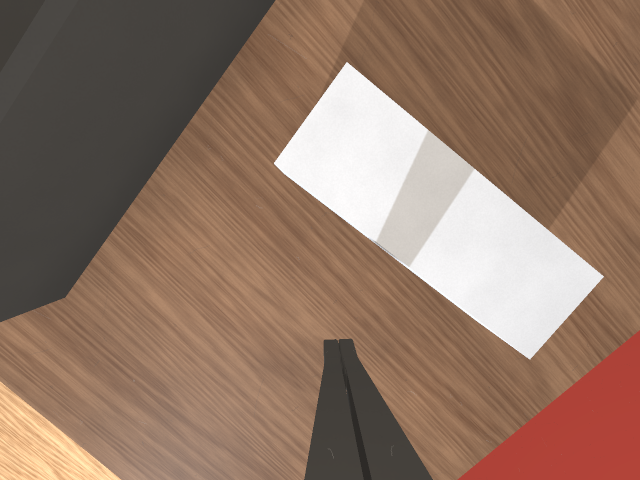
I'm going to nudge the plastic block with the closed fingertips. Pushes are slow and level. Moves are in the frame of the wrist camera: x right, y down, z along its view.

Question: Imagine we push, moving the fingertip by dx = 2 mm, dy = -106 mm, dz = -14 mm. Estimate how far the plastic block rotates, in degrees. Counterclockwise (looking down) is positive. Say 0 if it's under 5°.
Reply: -24

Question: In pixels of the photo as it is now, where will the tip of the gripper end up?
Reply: (344, 111)
